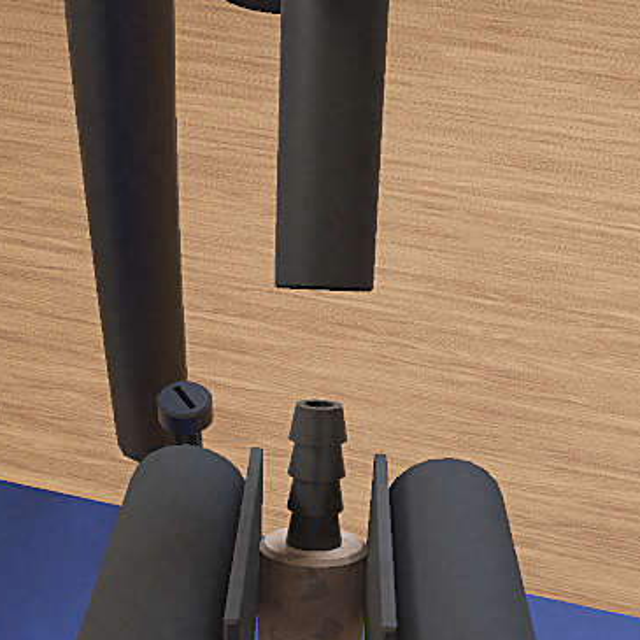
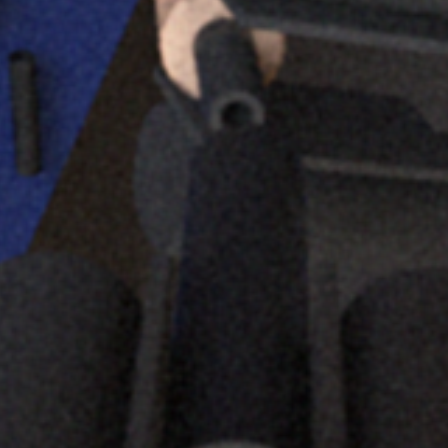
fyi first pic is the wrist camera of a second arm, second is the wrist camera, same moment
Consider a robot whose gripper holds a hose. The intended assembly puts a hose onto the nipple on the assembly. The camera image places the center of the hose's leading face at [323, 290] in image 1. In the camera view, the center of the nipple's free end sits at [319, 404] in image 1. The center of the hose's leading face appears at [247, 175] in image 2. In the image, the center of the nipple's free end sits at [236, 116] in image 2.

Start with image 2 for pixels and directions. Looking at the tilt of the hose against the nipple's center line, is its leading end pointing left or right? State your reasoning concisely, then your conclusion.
Leading end at [247, 175]
30 mm back along its center line: [239, 375]
If it were straight, that would be at [285, 384]
The difference has a component of 43.6 px left
At about 14.81 px/mm, that's 43.6 / 14.81 = 2.9 mm
Its tail end leans asin(2.9 / 30) = 6° that way, so its leading end points right
Answer: right

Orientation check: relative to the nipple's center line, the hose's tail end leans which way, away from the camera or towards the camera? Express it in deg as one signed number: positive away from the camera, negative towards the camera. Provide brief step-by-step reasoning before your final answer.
If it were straight, the hose would be seen about 28° from end-on
It's seen about 26° from end-on
Its tail end leans 28 - 26 = 2° towards the camera, so its leading end points away from the camera
Answer: -2
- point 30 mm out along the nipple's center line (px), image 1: [332, 63]
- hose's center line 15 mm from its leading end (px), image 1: [330, 117]
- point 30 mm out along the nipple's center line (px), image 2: [270, 298]
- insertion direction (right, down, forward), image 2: [-0.09, -0.63, 0.77]
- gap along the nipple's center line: 11.0 mm
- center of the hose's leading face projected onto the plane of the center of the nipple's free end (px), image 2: [236, 116]
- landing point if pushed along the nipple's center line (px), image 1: [319, 404]
